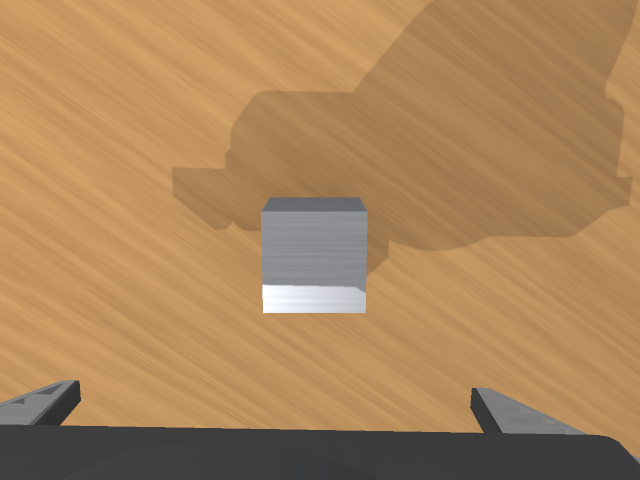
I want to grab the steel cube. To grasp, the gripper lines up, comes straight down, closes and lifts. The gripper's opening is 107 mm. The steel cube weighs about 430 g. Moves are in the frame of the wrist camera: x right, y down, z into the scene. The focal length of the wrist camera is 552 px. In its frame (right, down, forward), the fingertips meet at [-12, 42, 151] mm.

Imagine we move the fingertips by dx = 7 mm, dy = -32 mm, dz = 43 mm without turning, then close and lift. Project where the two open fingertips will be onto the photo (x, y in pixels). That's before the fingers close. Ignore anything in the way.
[154, 267] and [458, 273]

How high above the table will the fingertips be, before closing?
44 mm

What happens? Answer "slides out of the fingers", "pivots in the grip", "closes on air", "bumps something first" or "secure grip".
closes on air

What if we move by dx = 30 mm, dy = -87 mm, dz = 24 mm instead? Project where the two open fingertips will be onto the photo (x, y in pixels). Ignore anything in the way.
[208, 96] and [543, 103]

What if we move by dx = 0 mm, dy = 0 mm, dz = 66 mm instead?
[153, 344] and [424, 349]

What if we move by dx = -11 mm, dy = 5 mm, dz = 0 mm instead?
[41, 408] and [431, 415]
